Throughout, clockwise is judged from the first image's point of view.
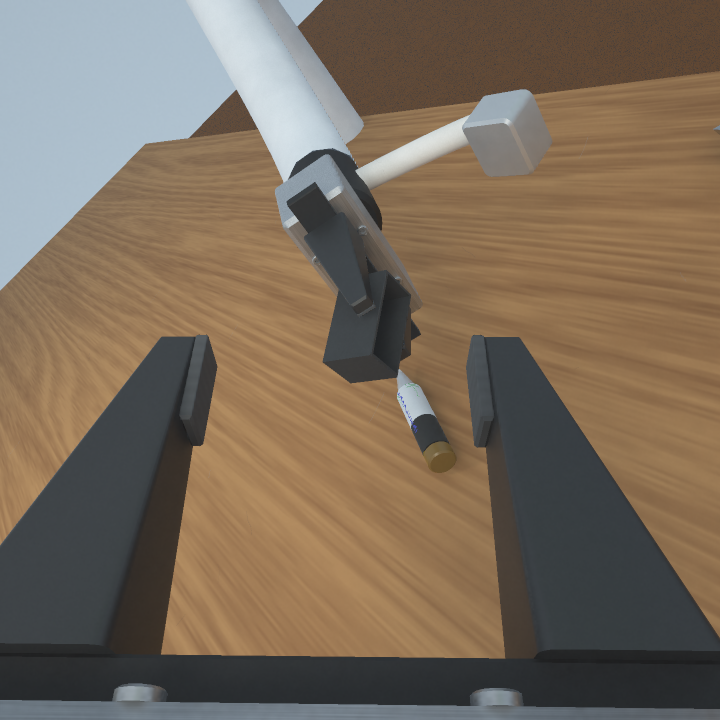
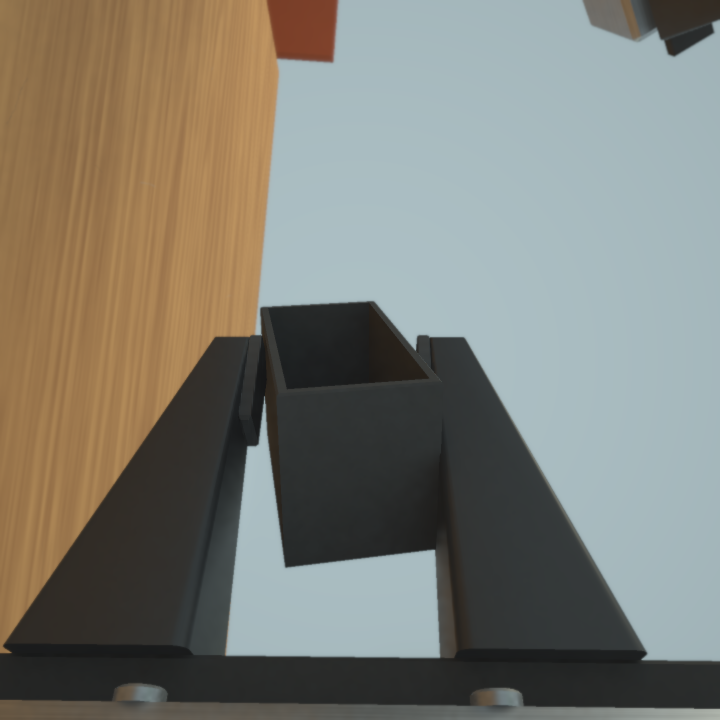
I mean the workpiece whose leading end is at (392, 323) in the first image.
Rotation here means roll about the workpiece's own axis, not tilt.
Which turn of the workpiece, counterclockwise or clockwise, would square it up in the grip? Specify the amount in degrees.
Clockwise, 12°
